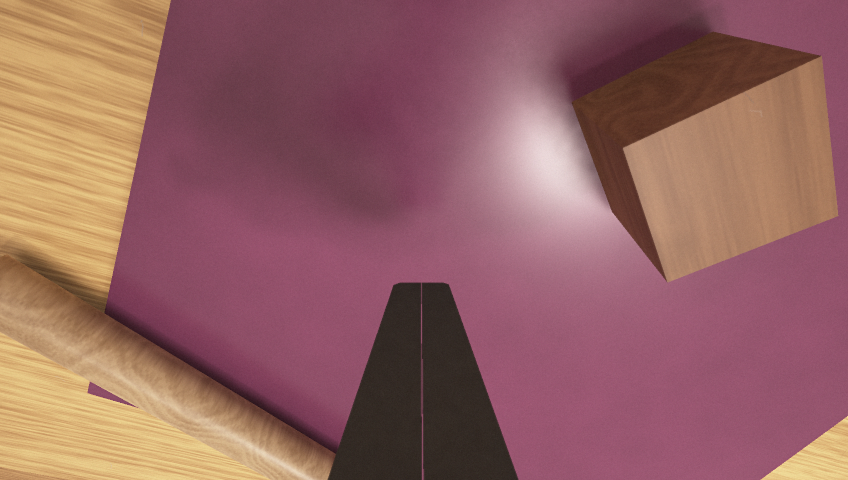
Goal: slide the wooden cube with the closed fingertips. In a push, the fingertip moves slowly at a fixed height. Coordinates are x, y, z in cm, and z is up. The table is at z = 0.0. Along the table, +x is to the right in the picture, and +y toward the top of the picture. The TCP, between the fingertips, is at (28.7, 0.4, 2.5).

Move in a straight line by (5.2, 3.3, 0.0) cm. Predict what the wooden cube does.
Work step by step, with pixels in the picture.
The push goes from (421, 288) to (648, 169).
In the picture, it goes mostly right.
The center of mass is at (690, 153). Projected to the push's height, it's at (706, 163).
The push's line passes above the center of mass.
Pushing right, above the center of mass, turns it clockwise.
Answer: It slides, and turns clockwise by about 10° (seen from above).

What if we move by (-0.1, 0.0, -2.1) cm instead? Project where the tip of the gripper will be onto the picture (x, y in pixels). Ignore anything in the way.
(417, 248)

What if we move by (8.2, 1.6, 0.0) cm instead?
(751, 234)

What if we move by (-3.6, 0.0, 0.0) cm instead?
(282, 289)
